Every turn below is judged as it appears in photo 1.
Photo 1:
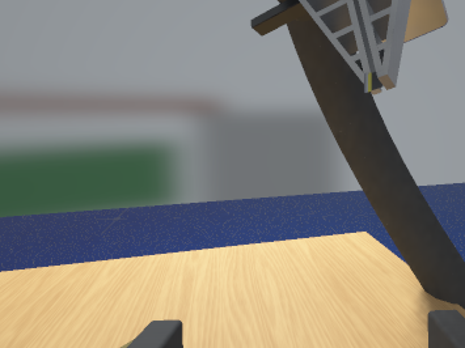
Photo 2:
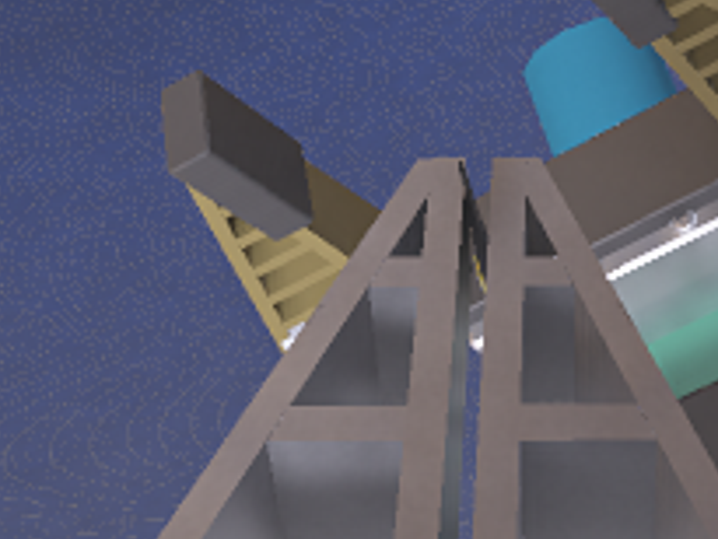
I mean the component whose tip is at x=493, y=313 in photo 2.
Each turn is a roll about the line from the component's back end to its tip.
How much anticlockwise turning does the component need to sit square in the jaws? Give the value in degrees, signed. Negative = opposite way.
20

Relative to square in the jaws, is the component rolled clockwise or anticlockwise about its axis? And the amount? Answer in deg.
clockwise, 20°
